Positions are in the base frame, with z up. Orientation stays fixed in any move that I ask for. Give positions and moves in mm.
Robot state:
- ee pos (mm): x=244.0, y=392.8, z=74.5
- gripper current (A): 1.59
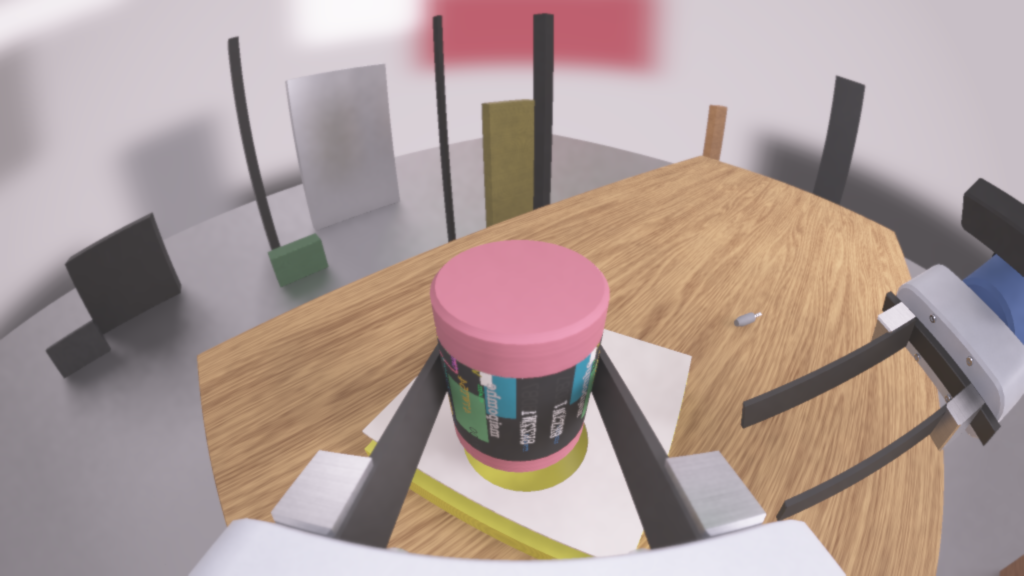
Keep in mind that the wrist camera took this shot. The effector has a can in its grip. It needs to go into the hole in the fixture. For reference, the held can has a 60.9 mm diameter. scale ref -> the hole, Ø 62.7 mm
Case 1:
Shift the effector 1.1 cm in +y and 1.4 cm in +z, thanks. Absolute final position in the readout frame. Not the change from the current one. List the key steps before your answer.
Now at x=244.0, y=392.8, z=74.5
Move by x=0.0, y=11.0, z=14.0
x: 244.0 + 0.0 = 244.0
y: 392.8 + 11.0 = 403.8
z: 74.5 + 14.0 = 88.5
So: x=244.0, y=403.8, z=88.5
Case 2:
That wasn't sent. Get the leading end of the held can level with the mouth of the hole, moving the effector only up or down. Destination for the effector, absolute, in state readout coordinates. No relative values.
x=244.0, y=392.8, z=61.5
